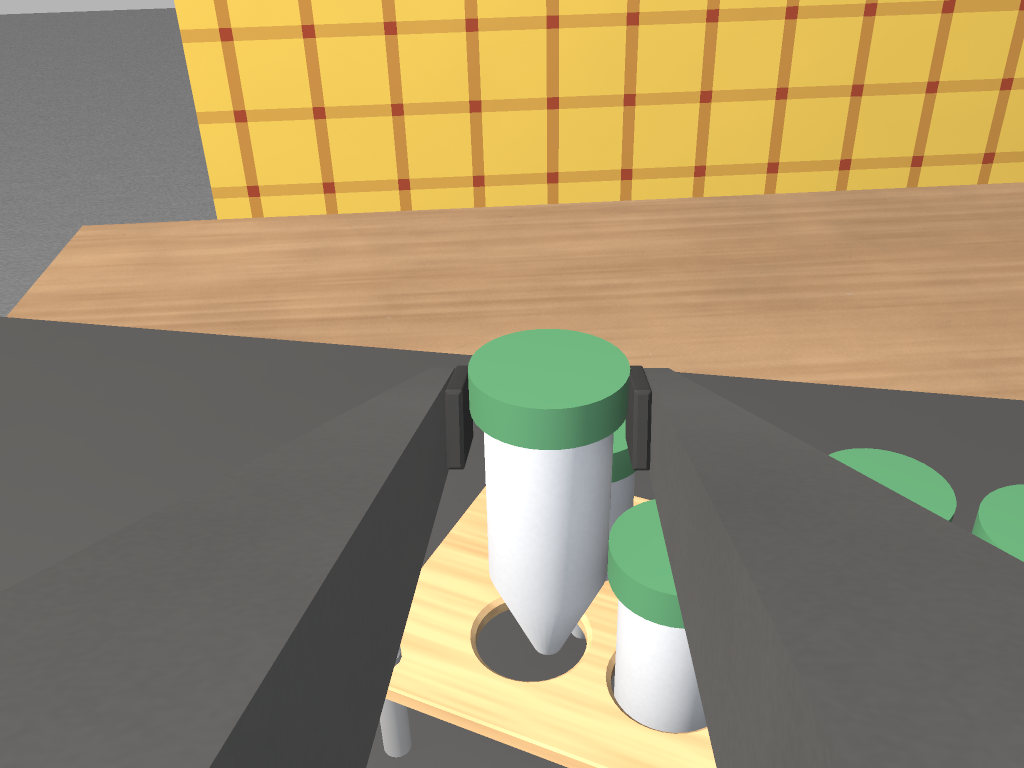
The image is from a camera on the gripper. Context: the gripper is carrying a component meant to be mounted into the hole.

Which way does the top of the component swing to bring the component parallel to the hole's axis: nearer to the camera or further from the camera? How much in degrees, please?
Nearer, 1 degree

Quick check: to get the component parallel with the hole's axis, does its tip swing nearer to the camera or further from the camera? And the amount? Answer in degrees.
Further, 1 degree

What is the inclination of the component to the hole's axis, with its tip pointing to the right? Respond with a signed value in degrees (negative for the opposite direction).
0

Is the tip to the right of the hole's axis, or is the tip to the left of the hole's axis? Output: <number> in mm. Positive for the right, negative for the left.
3

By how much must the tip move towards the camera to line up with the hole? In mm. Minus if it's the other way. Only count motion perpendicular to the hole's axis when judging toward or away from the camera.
-8
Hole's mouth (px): (531, 634)
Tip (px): (547, 644)
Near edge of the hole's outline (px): (531, 678)
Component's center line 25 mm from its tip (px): (548, 523)
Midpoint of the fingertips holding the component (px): (549, 401)
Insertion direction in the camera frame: [0.02, 0.85, 0.53]
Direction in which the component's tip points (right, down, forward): [0.02, 0.86, 0.51]
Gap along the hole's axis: 6 mm
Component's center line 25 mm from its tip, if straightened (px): (546, 525)
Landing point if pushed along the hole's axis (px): (547, 669)
